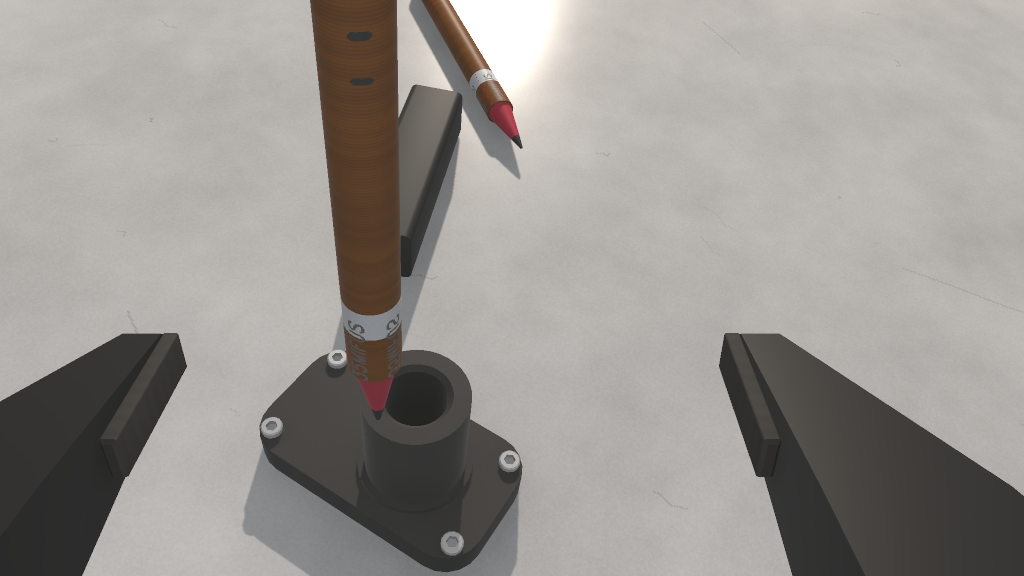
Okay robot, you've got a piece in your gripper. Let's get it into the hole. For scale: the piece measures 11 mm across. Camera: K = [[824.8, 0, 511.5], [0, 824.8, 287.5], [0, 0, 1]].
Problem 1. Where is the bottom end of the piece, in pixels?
x=378, y=418

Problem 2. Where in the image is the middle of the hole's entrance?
x=416, y=395

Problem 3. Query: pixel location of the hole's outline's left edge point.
x=383, y=396

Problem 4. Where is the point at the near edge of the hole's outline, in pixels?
x=417, y=423

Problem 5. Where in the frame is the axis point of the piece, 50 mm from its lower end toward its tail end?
x=369, y=270

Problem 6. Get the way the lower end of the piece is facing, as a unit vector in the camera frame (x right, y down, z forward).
[-0.09, 0.64, 0.76]

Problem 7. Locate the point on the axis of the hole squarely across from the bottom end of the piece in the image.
x=416, y=376

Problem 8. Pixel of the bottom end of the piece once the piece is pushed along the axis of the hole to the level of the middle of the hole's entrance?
x=379, y=436

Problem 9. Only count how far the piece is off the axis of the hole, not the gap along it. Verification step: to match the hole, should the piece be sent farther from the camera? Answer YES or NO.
YES

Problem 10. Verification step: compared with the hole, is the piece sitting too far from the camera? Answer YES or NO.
NO
